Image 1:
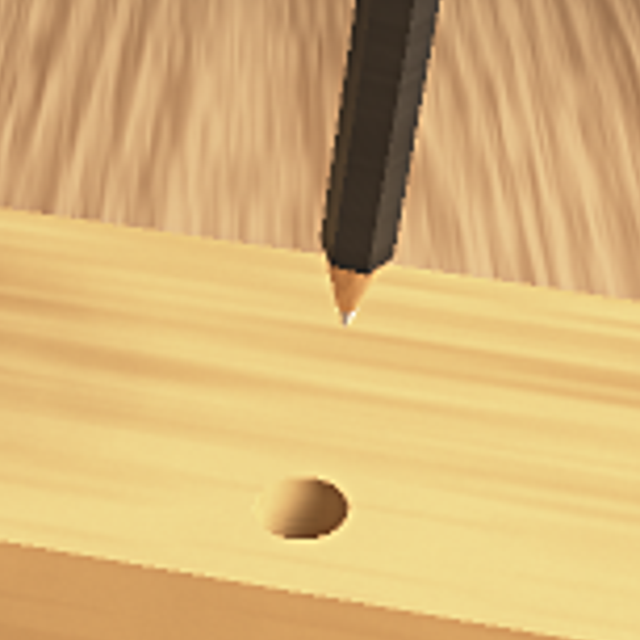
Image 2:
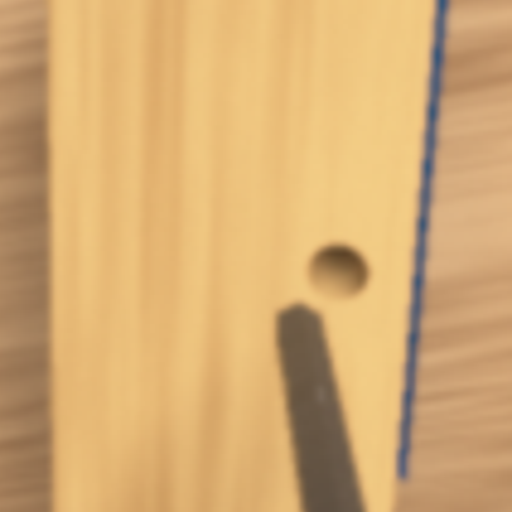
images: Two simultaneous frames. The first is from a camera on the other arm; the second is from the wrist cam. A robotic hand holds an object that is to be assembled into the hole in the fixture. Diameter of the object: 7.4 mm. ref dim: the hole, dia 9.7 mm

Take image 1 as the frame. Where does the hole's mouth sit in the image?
(301, 507)
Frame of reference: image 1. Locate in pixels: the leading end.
(344, 323)
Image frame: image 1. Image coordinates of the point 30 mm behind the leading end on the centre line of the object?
(383, 89)
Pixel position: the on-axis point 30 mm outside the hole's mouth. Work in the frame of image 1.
(302, 265)
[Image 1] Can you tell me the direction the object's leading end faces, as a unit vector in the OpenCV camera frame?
[-0.13, 0.75, 0.65]
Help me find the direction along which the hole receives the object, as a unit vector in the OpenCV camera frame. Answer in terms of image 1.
[-0.03, 0.84, 0.54]
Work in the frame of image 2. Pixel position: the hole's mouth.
(338, 272)
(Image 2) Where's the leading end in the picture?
(294, 305)
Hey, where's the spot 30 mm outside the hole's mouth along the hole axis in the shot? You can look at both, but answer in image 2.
(325, 356)
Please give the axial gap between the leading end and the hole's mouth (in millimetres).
20.1 mm
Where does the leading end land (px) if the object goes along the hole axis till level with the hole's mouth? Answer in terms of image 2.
(304, 252)
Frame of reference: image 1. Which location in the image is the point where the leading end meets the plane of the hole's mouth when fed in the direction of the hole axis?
(341, 479)
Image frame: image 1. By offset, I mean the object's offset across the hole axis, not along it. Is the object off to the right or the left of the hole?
It's off to the right.
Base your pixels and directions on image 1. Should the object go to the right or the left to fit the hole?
It should go to the left.
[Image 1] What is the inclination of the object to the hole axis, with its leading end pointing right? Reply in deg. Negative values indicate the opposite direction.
-6
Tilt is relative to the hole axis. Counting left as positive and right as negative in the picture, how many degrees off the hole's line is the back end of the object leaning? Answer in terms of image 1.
-6°
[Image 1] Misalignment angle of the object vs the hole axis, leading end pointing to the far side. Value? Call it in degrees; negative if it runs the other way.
+9
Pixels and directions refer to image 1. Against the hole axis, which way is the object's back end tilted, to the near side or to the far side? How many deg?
Near side, 9°
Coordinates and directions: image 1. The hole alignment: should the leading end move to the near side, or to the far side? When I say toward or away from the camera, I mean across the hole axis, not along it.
Near side
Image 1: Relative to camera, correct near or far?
Near
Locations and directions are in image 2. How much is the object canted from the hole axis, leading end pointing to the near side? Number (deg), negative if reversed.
-9
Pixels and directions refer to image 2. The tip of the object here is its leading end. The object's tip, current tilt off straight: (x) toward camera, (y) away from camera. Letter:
y
